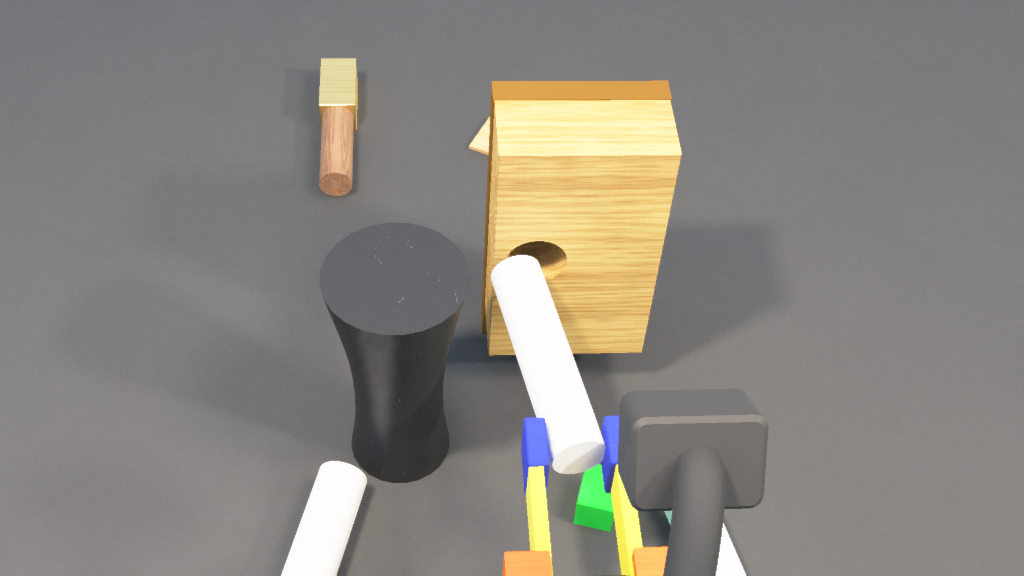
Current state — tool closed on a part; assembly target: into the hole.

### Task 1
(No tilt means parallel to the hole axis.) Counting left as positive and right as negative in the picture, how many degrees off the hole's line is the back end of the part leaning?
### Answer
-11°
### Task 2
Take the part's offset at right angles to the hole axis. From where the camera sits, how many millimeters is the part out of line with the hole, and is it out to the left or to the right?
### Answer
8.9 mm, to the left
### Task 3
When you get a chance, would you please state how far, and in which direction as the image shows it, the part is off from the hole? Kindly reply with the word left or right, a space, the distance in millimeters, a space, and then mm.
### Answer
left 8.9 mm
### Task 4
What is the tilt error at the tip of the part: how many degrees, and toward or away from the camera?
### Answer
2° toward the camera
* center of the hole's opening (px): [536, 262]
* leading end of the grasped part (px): [515, 272]
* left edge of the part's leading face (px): [491, 278]
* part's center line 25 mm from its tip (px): [531, 319]
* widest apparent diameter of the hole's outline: 62 px
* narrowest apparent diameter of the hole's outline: 41 px
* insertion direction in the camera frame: [-0.06, -0.75, 0.65]
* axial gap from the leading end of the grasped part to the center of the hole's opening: 0.0039 m
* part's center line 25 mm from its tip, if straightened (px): [519, 319]
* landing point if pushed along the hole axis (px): [514, 265]
